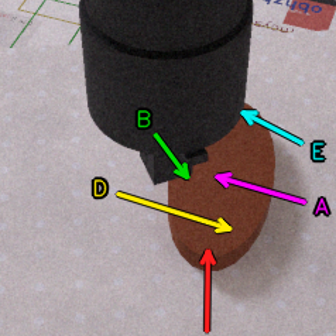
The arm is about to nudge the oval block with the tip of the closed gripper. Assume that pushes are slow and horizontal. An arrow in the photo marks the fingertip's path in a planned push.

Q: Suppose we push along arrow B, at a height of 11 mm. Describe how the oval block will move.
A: It slides, and turns counterclockwise by about 15° (seen from above).

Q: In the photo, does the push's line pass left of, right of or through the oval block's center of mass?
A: Left of it

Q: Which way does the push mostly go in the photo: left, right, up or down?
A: down
